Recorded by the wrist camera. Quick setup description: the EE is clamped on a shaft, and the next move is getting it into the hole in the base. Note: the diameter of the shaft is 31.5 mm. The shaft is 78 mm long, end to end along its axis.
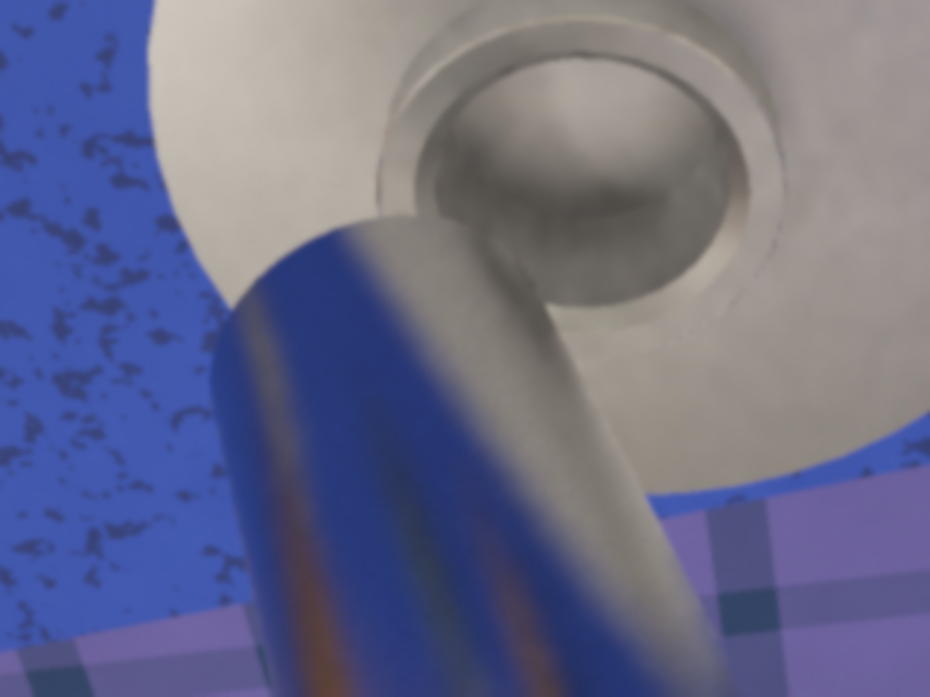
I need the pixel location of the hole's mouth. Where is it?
[582, 198]

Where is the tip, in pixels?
[382, 360]

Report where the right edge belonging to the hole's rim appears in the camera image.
[730, 211]

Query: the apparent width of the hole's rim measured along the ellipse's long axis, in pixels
299 px

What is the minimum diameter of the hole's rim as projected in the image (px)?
249 px

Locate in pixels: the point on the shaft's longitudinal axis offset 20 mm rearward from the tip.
[432, 498]

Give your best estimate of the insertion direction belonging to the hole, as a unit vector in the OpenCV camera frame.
[-0.05, -0.46, 0.89]

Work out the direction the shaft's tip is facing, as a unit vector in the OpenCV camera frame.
[-0.36, -0.41, 0.84]

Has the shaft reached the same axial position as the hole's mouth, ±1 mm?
no

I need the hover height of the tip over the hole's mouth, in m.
0.0274 m

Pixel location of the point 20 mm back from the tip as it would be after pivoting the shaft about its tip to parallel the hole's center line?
[354, 513]

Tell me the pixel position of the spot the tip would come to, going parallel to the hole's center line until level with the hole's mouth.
[411, 198]

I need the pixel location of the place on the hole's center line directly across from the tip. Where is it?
[578, 360]

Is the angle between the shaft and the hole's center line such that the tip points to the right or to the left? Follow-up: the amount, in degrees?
left, 18°

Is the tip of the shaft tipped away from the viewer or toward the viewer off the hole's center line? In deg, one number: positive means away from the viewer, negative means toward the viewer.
4

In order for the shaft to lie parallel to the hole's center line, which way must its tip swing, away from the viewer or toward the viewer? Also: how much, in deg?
toward, 4°

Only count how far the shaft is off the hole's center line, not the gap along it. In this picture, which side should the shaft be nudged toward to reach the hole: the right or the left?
It should be nudged toward the right.

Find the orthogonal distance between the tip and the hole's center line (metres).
0.0183 m
